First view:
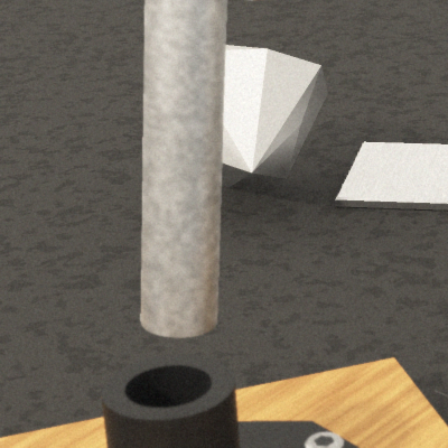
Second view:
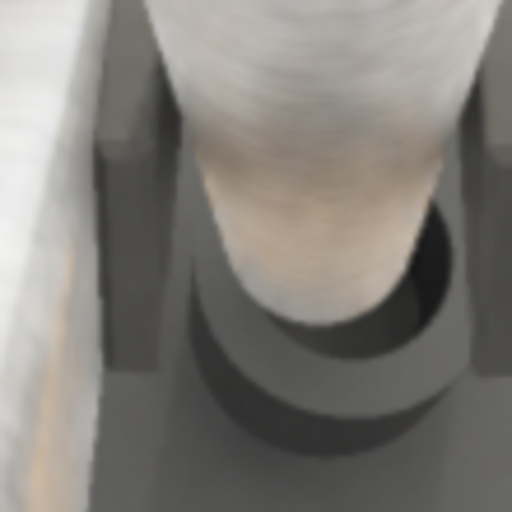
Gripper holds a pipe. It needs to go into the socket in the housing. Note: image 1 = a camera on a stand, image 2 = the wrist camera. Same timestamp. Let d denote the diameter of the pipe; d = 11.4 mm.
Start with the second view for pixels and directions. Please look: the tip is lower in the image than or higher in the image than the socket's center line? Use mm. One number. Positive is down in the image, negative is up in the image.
0

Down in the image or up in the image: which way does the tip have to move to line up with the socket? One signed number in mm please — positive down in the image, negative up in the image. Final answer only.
0

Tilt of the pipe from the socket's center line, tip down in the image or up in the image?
up

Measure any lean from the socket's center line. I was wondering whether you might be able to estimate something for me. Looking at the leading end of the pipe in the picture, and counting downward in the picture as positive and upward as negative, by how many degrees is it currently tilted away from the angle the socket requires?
-5°

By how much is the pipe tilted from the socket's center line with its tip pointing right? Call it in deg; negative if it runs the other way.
4

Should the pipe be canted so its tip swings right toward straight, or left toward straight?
Left

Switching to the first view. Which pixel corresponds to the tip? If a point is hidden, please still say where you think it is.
(179, 321)

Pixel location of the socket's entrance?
(168, 386)

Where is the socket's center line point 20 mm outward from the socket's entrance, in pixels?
(157, 268)

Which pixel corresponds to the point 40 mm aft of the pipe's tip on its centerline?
(184, 66)

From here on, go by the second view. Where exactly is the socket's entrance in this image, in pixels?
(351, 257)

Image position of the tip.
(318, 228)

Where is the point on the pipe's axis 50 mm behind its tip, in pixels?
(320, 100)

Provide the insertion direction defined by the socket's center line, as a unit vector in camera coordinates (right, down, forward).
[-0.05, 0.32, 0.95]

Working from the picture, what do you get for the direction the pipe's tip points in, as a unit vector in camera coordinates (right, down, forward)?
[0.01, 0.25, 0.97]

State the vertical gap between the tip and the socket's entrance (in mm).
12 mm

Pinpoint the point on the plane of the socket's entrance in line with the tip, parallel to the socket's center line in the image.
(307, 261)

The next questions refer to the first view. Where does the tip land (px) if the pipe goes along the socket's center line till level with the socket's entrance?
(185, 389)

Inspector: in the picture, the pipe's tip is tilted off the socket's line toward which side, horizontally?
Left

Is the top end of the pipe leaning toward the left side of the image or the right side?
Right side

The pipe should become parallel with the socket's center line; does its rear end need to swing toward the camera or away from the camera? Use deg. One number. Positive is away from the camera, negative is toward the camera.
-1
